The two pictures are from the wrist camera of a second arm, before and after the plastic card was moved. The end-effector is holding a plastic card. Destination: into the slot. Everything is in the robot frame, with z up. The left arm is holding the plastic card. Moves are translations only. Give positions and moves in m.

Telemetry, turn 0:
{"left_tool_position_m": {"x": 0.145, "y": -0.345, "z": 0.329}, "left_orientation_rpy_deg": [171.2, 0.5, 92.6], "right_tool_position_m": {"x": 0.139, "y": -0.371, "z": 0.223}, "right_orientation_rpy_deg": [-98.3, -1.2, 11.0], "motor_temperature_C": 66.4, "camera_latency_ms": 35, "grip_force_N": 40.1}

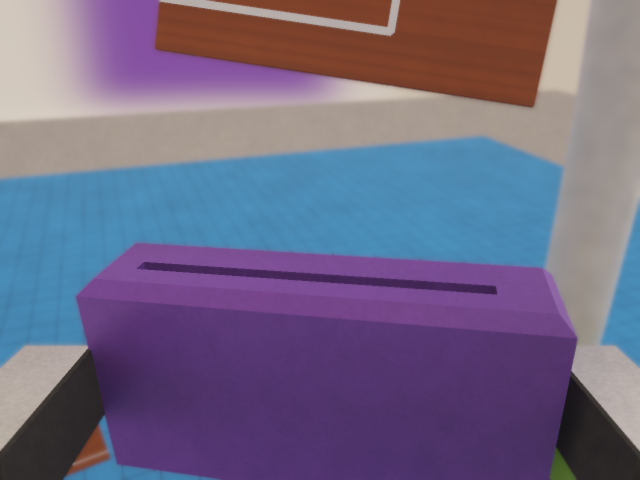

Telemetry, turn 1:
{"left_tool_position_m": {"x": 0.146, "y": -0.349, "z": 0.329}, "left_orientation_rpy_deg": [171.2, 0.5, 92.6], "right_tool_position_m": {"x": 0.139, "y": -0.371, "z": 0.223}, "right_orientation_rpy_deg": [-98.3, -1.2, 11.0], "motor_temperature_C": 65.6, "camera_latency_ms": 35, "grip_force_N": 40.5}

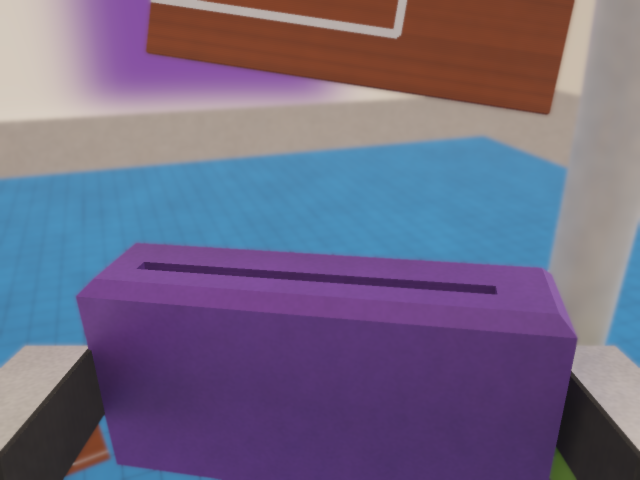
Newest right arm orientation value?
[-98.3, -1.2, 11.0]
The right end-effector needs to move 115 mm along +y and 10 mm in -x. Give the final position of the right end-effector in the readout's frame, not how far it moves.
{"x": 0.129, "y": -0.256, "z": 0.223}
